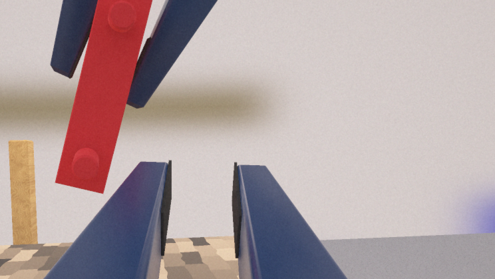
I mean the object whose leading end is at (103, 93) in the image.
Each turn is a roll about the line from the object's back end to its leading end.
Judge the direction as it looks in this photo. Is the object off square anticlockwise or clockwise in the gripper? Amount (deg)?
9° anticlockwise
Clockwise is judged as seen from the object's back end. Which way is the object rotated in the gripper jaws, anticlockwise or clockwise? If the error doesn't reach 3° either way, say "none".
clockwise
